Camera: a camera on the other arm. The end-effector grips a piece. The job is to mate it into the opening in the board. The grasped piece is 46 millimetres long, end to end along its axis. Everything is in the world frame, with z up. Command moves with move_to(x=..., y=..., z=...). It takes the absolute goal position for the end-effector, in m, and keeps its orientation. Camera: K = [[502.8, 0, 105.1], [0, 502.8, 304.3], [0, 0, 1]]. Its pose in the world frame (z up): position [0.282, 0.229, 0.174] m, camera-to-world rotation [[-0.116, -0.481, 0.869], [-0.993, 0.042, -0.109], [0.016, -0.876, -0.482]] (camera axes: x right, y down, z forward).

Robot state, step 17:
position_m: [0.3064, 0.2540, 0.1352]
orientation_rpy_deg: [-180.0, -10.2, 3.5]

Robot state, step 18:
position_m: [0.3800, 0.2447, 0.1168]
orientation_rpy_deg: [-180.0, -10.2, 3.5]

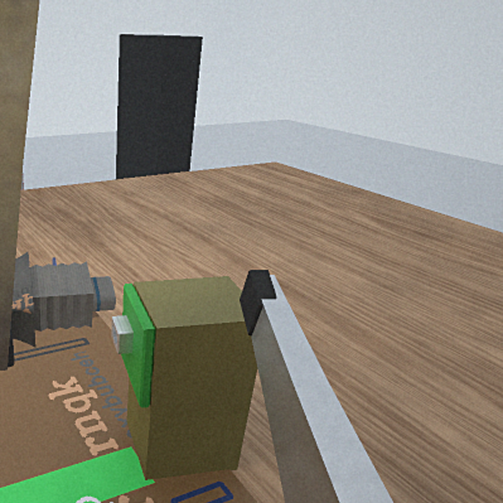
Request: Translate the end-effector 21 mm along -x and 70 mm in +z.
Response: move_to(x=0.3590, y=0.2447, z=0.1868)
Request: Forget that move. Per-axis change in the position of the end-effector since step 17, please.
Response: [0.0736, -0.0093, -0.0184]
